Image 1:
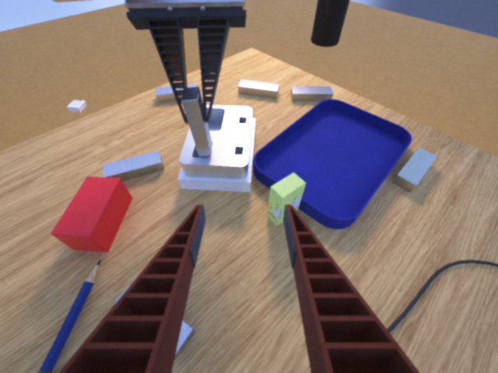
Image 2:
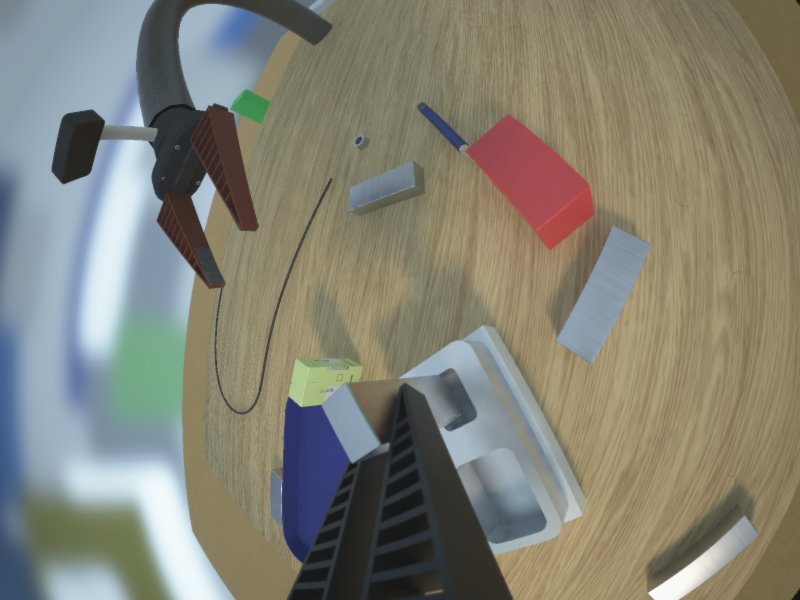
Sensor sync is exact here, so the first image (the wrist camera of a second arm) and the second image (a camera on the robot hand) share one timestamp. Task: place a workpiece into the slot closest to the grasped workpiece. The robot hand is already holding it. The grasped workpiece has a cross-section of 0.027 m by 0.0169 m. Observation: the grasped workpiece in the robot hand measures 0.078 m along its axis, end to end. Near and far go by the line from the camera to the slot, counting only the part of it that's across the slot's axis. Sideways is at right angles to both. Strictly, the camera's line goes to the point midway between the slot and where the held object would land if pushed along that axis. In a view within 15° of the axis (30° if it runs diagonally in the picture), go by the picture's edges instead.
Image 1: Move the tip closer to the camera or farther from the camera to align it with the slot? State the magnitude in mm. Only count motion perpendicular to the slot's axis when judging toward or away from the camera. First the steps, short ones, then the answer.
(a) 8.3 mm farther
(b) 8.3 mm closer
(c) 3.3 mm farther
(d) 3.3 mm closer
Image 1: tip at (205, 149), slot at (202, 148)
Image 2: tip at (440, 401), slot at (450, 400)
Let g be the gap along the axis, d the offset away from image 1's camera, and s the offset to the right in image 1
s ≈ 3.8 mm
In image 1 it looks -0.8 mm out along the axis: 0.74 g + 0.67 d - 0.01 s = -0.8
In image 2 it looks -1.1 mm across the axis (down is positive): 0.88 d + 0.48 s = -1.1
Solving: g = 2.0 mm, d = -3.3 mm
=> c

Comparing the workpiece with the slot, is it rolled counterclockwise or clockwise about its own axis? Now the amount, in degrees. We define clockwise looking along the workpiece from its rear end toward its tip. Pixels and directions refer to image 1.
counterclockwise, 8°

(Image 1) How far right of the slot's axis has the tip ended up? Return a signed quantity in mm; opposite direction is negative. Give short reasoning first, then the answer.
Tip at (205, 149), slot at (202, 148)
Gap along the axis ≈ 2.1 mm
Pushed straight in, it lands at (205, 150)
Its miss has a component of 2.9 px right
Scale that way ≈ 0.77 px/mm
Offset = 2.9 / 0.77 = 3.8 mm
=> 3.8

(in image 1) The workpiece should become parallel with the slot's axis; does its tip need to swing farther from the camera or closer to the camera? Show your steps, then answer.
Tip at (205, 149)
50 mm back along its center line: (196, 116)
If it were straight, that would be at (199, 116)
The difference has a component of 1.1 px farther from the camera
At about 0.52 px/mm, that's 1.1 / 0.52 = 2.1 mm
Its rear end leans asin(2.1 / 50) = 2° that way, so its tip points closer to the camera
=> farther

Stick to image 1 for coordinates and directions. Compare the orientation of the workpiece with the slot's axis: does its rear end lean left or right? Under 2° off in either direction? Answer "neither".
left
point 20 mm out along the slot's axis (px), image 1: (200, 137)
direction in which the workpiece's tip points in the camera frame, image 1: [0.07, 0.63, 0.77]
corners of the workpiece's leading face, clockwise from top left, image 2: (419, 390), (438, 375), (463, 411), (442, 426)
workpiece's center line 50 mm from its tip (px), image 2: (391, 414)
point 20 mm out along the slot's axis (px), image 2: (432, 405)
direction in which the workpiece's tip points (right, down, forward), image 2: [0.55, 0.17, 0.82]
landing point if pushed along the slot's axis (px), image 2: (442, 400)
